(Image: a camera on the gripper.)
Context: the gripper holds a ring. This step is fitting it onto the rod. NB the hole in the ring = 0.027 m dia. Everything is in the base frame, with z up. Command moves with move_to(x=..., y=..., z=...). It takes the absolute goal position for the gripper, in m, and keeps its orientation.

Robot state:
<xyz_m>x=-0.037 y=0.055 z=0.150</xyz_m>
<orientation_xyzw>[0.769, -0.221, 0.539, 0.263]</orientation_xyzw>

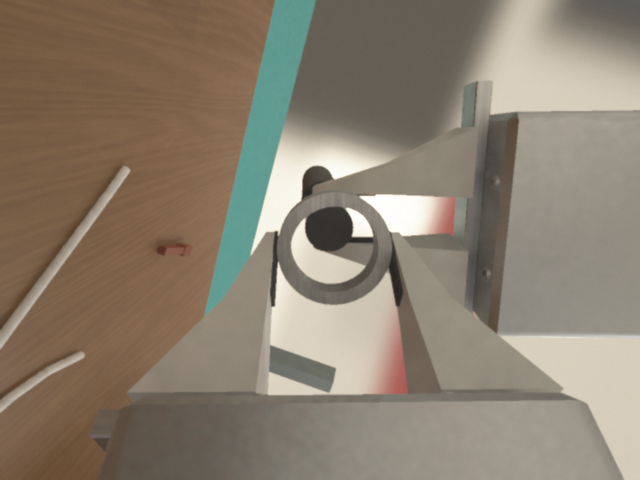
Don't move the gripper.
move_to(x=-0.037, y=0.055, z=0.150)
